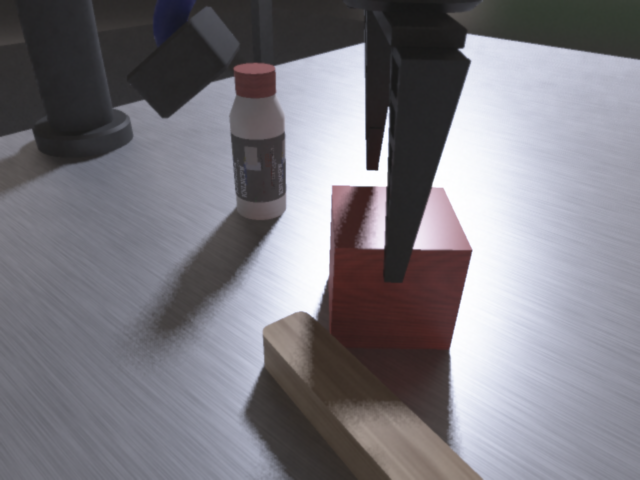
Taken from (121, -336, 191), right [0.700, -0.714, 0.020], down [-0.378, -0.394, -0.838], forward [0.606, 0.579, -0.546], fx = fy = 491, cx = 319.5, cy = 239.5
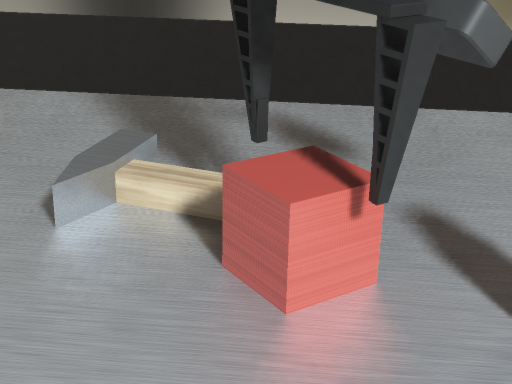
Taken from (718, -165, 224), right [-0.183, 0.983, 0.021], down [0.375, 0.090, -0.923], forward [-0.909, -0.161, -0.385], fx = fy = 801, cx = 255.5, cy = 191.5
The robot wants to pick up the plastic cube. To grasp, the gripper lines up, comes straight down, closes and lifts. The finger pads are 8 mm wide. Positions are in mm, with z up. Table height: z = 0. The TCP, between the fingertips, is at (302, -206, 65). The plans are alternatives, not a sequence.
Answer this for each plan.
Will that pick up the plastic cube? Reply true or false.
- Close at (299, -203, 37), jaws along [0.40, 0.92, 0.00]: true
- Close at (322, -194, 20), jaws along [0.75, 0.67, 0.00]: false
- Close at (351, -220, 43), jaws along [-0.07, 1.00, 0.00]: false
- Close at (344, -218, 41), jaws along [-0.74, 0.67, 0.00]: false
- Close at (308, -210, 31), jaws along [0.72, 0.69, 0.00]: true
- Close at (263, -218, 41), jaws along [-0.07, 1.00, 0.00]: false
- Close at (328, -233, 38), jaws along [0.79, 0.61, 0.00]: true
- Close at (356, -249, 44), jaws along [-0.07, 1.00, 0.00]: false
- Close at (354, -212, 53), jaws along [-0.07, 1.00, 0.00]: false
